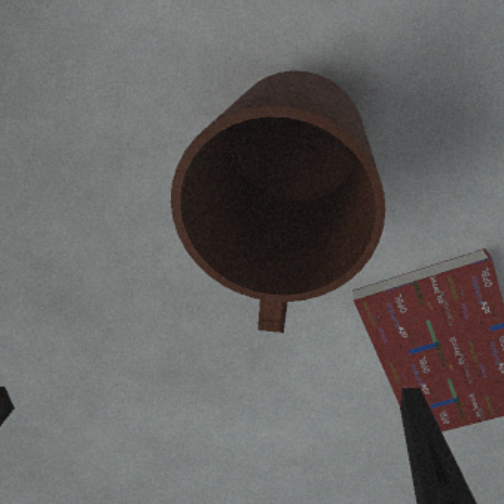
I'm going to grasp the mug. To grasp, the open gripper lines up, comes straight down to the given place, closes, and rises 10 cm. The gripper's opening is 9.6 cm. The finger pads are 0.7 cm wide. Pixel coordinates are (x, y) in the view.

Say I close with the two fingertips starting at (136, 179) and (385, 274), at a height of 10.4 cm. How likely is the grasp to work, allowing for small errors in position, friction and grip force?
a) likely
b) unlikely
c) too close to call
b
